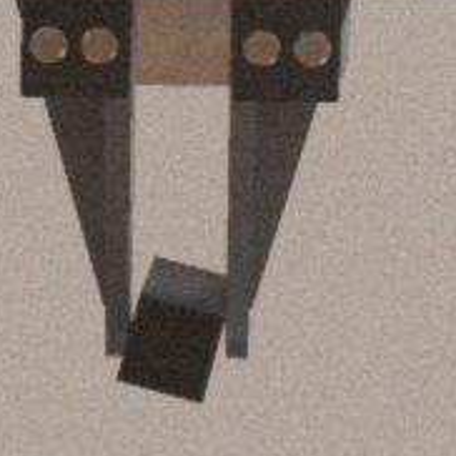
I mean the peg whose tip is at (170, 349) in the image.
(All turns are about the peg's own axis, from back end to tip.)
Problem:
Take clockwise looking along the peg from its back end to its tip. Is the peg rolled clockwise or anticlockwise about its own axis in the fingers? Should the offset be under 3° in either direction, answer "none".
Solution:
anticlockwise

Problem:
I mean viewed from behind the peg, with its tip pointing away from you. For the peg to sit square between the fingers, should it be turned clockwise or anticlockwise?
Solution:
clockwise

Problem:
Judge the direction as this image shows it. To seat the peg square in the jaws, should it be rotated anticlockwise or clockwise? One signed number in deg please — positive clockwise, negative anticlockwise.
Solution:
-14

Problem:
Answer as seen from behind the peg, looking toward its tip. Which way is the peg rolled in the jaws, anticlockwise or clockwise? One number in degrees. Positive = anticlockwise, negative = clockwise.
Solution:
14
